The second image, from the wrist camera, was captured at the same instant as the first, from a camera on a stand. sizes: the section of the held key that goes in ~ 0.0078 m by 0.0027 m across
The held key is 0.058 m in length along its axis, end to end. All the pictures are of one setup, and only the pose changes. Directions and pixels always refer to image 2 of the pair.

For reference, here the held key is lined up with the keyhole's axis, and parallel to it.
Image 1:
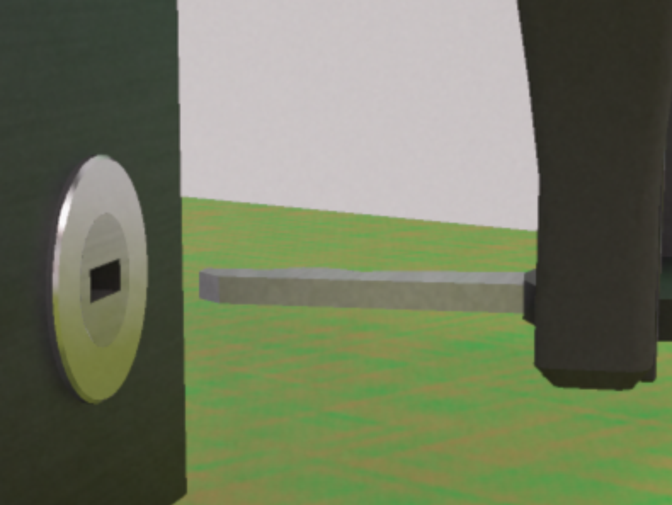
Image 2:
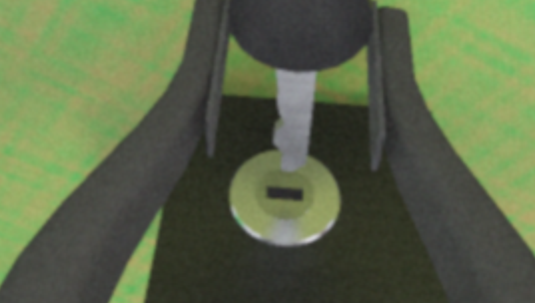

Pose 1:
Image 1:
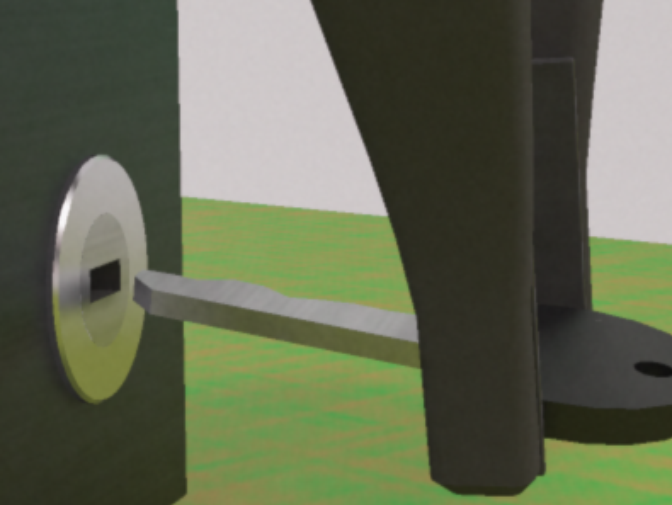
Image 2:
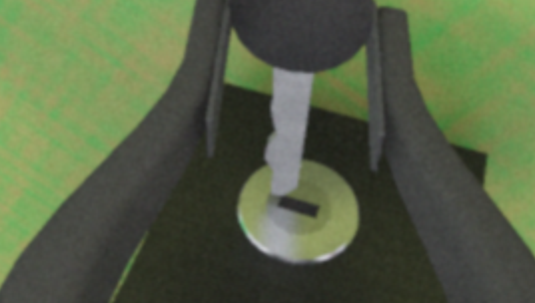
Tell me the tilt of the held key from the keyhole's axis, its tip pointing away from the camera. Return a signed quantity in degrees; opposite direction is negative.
-9

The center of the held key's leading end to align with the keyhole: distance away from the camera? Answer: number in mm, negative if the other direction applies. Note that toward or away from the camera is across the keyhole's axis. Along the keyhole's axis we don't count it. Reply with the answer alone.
-2
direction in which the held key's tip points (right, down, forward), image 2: [-0.07, 0.87, 0.50]
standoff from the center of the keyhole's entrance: 2 mm

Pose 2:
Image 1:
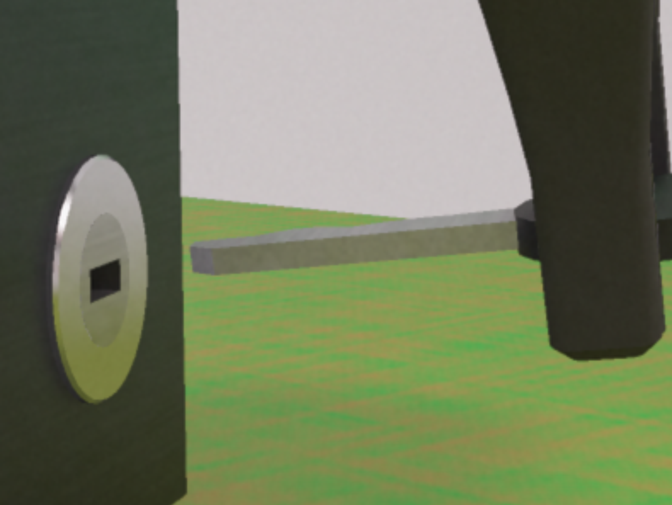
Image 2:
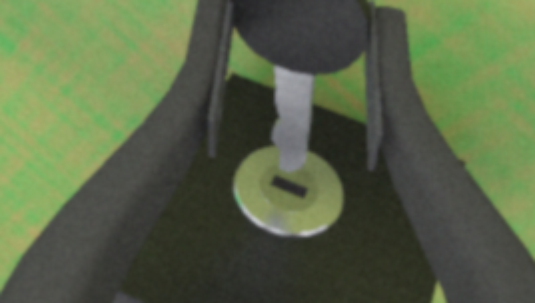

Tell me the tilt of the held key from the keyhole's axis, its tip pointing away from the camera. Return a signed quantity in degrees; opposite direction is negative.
5

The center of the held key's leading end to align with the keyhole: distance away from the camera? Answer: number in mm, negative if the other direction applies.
2
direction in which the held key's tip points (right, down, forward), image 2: [-0.01, 0.76, 0.65]
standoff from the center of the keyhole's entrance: 9 mm

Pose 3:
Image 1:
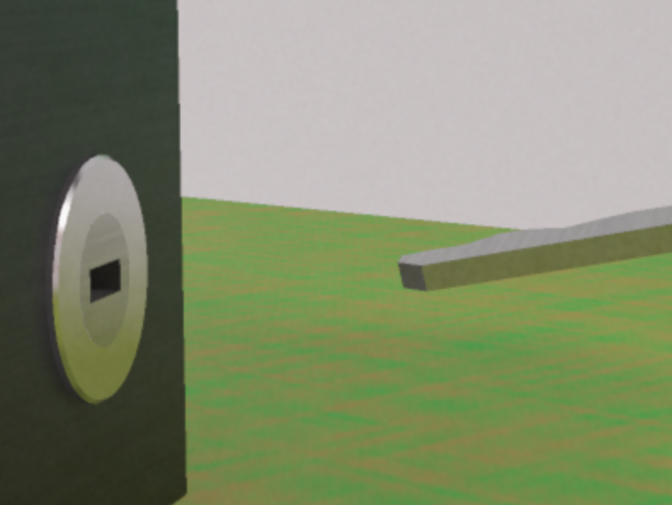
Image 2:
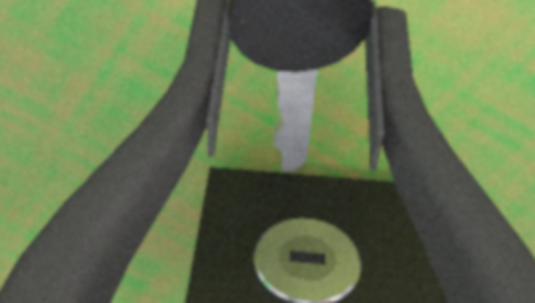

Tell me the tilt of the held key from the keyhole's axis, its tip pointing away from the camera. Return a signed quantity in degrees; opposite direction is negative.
11

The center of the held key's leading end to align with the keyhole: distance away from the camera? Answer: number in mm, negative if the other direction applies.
1
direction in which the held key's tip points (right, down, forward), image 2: [-0.01, 0.76, 0.65]
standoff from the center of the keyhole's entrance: 29 mm

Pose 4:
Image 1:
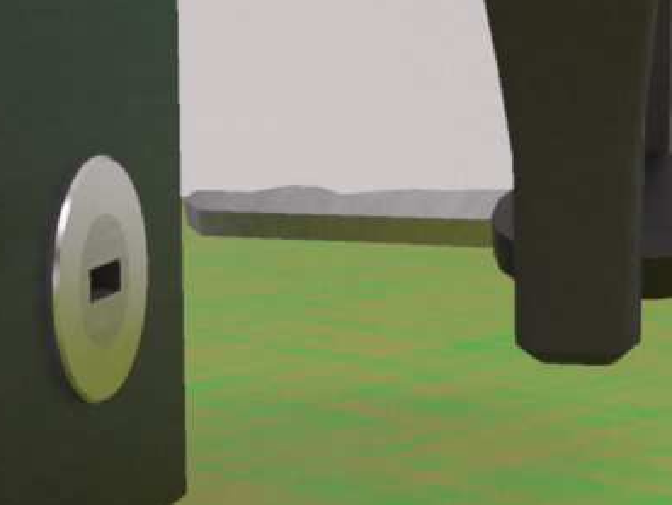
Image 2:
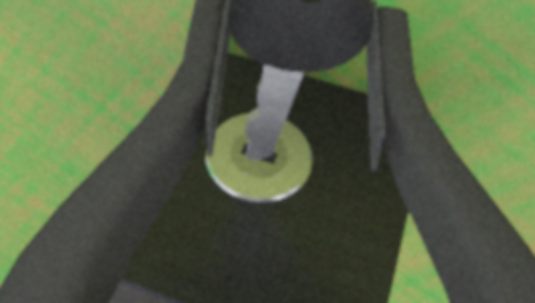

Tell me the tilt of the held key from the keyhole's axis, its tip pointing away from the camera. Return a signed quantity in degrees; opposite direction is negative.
2

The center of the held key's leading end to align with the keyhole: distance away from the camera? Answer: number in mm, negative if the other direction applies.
7
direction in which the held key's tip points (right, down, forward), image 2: [-0.18, 0.70, 0.69]
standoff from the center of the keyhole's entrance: 10 mm
